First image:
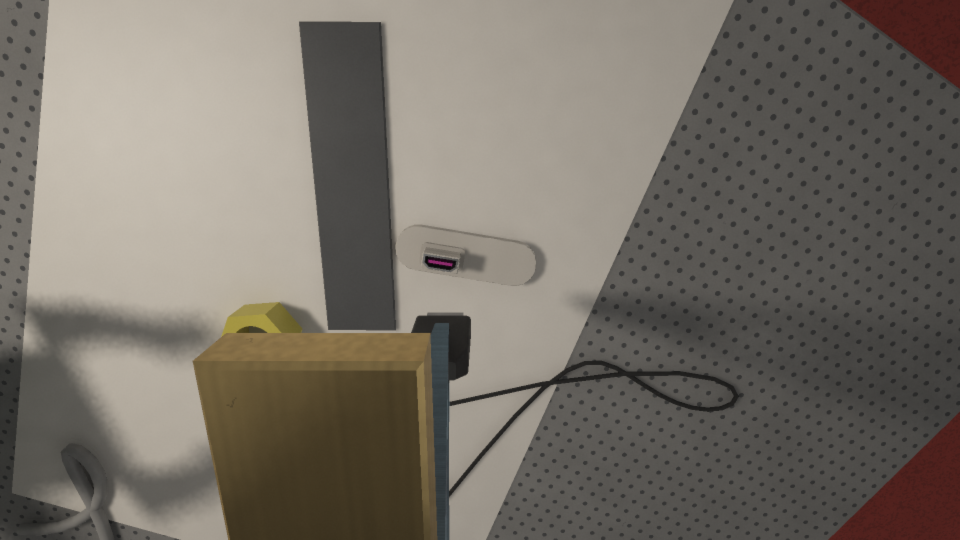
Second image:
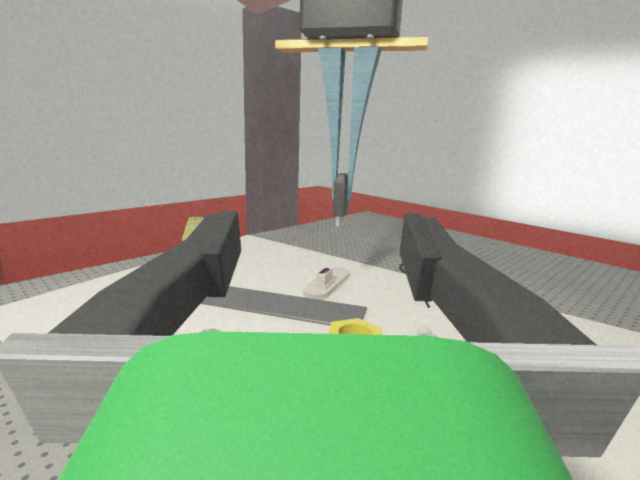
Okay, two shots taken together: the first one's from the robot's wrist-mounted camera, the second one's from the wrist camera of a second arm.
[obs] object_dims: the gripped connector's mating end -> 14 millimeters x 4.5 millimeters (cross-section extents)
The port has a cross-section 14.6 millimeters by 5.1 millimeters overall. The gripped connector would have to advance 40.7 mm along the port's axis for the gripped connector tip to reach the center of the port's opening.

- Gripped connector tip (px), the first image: [445, 317]
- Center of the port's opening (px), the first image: [440, 263]
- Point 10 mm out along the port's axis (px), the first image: [438, 269]
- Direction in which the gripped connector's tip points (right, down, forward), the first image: [0.01, -0.29, 0.96]
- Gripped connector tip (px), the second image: [340, 224]
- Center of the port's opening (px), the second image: [324, 270]
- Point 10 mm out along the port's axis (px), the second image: [325, 259]
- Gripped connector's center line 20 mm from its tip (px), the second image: [341, 200]
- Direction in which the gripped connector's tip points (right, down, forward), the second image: [-0.03, 0.96, 0.28]
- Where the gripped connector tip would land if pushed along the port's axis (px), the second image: [337, 270]
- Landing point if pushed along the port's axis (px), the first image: [452, 284]
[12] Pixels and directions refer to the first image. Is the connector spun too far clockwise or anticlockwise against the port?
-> anticlockwise
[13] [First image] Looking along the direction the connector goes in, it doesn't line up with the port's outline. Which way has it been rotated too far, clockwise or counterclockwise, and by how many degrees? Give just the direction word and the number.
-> counterclockwise 9
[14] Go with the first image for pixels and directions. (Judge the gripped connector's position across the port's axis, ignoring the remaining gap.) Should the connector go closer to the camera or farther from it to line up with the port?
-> Closer
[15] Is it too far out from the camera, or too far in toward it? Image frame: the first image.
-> Too far out from the camera, 8 mm.
